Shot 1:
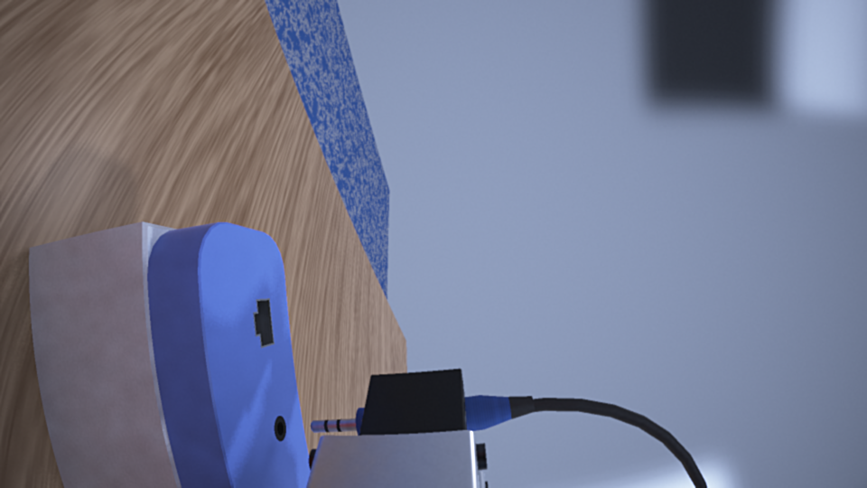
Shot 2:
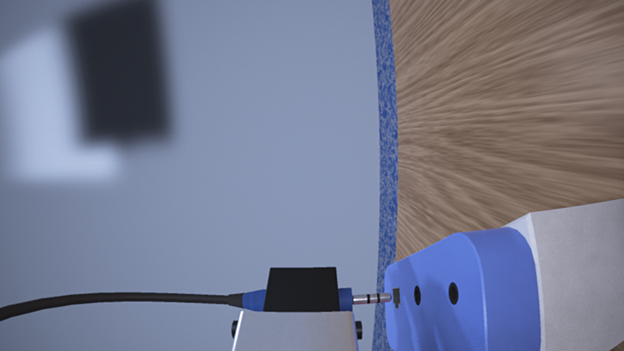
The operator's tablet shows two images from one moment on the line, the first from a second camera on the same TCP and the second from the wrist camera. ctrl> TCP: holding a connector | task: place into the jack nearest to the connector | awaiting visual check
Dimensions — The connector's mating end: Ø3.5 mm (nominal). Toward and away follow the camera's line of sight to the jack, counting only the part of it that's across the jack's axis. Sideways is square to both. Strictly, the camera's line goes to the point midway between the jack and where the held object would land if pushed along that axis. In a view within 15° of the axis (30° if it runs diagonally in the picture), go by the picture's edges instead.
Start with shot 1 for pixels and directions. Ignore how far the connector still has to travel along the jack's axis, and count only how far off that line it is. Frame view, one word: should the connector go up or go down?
down
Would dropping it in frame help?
Yes
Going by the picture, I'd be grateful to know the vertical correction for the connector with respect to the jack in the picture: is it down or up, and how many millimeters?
Down, 0.9 mm
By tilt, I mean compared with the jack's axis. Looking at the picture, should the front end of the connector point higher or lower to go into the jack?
higher
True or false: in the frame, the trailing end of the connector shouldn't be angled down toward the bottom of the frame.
False
